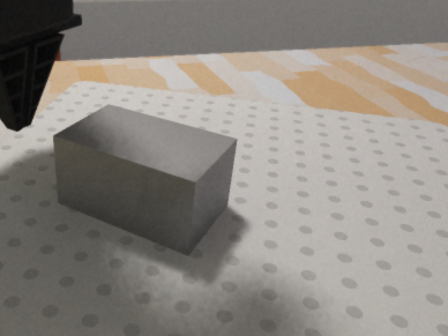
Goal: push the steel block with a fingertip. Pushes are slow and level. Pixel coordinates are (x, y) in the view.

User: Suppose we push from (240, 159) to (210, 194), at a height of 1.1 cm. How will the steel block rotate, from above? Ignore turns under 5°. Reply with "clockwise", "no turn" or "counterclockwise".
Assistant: clockwise
